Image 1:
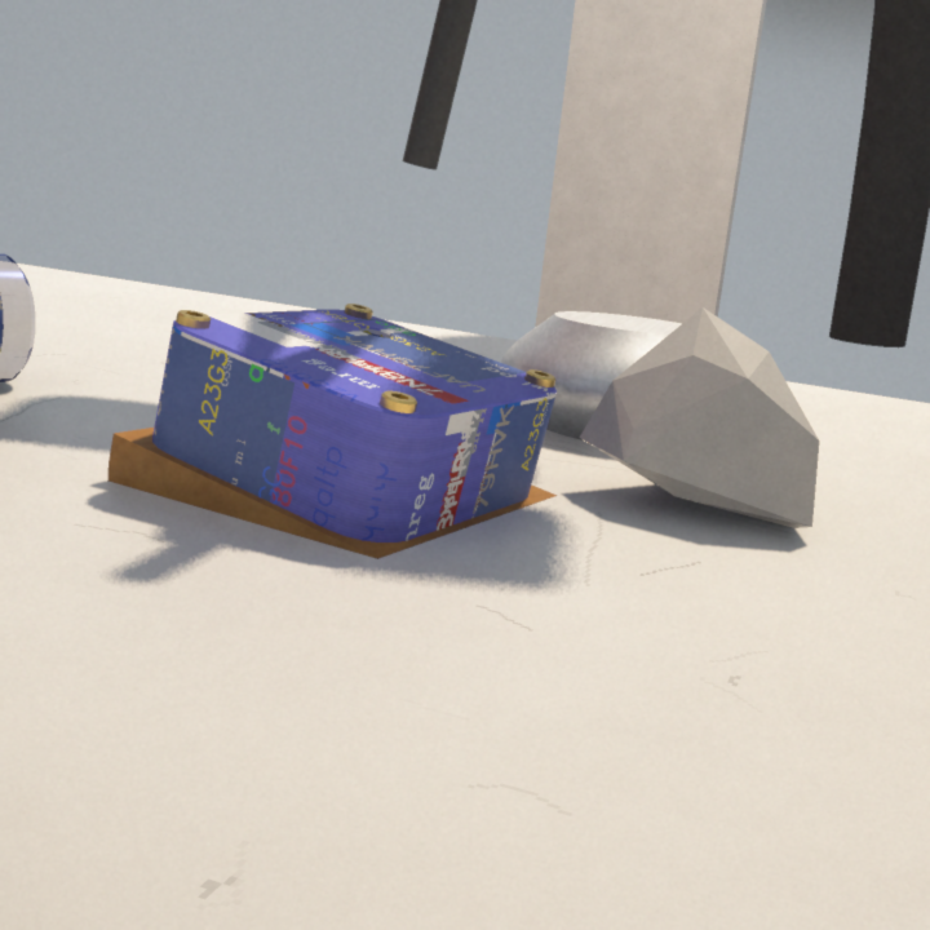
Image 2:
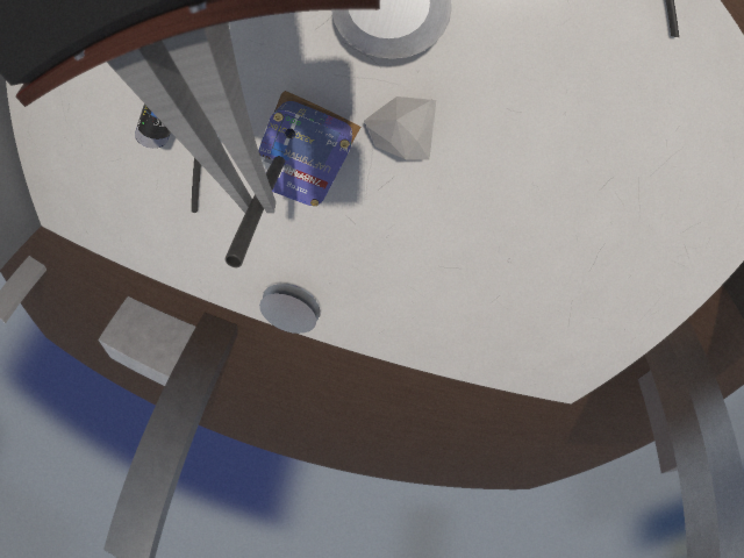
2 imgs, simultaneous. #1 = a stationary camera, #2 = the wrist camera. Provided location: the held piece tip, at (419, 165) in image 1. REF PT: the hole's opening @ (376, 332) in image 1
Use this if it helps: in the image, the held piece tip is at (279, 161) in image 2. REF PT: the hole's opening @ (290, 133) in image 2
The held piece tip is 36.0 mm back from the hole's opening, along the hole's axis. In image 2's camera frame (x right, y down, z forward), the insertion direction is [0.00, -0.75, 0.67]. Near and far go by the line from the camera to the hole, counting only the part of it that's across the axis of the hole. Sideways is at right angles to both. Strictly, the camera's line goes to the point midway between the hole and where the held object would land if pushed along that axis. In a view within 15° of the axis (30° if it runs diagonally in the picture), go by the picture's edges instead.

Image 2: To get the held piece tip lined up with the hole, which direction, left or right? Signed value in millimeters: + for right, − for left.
-2.8
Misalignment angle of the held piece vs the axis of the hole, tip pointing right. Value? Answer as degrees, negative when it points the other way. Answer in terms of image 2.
-1
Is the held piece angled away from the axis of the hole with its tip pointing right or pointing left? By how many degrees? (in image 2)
left, 1°
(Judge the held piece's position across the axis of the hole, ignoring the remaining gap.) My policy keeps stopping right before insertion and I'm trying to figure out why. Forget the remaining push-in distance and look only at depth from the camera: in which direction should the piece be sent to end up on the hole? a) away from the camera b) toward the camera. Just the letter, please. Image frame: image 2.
b
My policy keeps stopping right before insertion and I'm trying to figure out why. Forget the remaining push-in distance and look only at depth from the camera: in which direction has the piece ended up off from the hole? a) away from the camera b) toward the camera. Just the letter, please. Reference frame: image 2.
a
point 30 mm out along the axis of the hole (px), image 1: (407, 192)
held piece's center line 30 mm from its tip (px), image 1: (455, 12)
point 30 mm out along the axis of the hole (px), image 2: (278, 152)
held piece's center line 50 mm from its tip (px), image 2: (254, 213)
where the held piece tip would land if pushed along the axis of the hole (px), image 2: (292, 137)
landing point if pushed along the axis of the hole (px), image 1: (380, 336)
